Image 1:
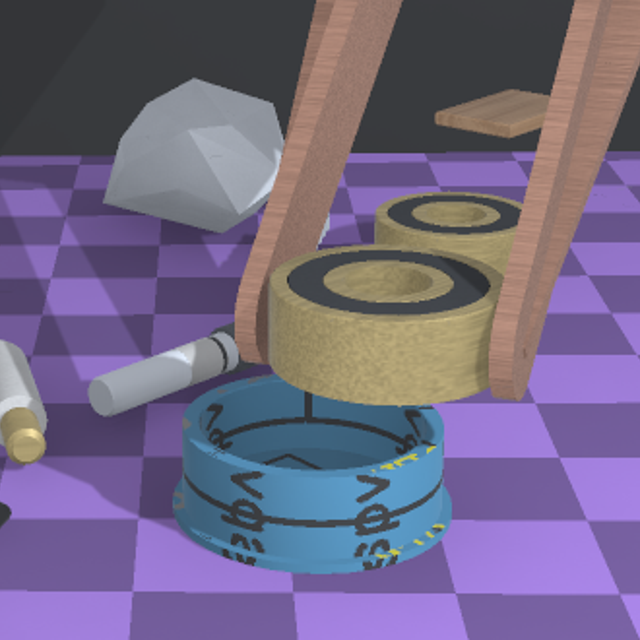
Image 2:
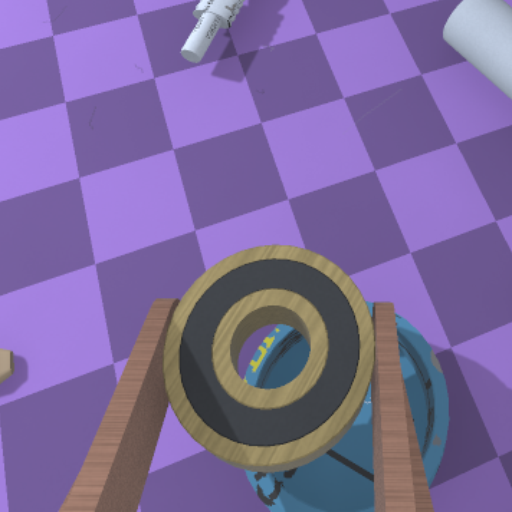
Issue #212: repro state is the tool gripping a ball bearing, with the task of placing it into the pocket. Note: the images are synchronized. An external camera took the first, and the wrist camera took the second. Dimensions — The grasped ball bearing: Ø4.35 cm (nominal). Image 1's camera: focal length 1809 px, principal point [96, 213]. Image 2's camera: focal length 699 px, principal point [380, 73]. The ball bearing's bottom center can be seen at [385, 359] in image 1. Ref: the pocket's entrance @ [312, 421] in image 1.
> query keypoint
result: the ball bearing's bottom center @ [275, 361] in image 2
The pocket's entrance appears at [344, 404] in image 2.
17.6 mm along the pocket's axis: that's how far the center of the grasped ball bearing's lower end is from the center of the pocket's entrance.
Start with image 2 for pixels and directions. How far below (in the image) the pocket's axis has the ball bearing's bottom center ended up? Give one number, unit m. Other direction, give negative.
-0.0061
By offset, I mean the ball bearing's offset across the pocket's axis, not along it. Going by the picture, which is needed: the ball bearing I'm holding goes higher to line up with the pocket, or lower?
lower
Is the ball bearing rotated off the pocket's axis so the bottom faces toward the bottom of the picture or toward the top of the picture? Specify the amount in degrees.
0°
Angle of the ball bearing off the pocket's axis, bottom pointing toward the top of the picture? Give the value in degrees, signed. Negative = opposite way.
0
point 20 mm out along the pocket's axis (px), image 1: [313, 325]
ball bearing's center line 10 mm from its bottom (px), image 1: [387, 309]
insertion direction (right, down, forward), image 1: [0.02, 0.96, 0.29]
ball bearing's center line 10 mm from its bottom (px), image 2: [272, 351]
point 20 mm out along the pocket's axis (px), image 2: [347, 390]
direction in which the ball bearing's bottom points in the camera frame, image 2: [-0.07, 0.55, 0.83]
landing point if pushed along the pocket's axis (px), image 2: [279, 376]
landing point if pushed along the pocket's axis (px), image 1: [383, 446]
